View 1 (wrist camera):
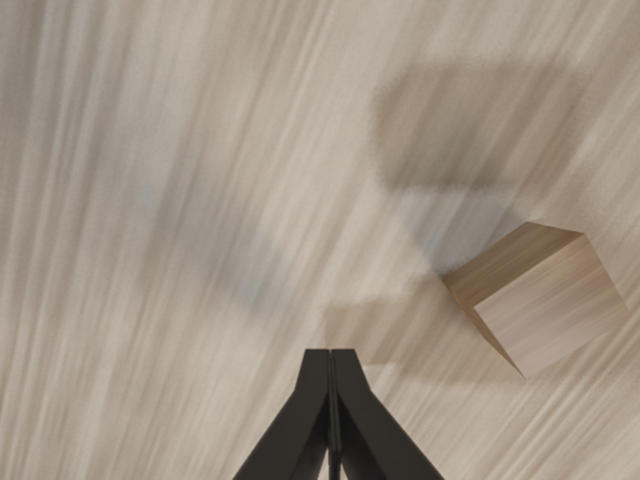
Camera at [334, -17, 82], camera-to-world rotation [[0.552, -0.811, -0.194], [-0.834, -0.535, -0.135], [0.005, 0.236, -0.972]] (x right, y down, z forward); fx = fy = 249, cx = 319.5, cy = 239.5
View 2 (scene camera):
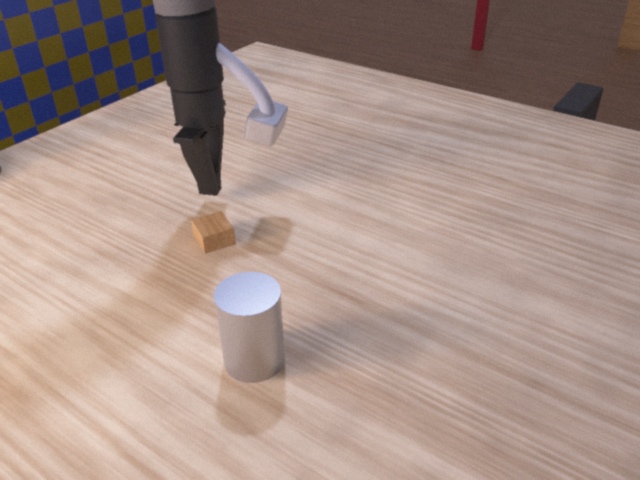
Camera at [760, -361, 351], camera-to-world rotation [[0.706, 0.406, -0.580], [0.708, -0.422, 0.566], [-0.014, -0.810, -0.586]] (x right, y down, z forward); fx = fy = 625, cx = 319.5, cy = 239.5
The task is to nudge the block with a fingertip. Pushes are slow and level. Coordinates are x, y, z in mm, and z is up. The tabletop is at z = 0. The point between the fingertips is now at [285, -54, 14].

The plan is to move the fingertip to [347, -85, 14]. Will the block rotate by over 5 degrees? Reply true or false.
true

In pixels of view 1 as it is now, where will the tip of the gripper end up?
[538, 273]

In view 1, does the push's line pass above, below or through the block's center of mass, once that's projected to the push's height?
Above it

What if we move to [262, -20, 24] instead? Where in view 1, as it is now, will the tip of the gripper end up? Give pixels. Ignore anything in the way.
[187, 400]

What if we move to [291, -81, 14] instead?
[406, 399]

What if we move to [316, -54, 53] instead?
[457, 424]
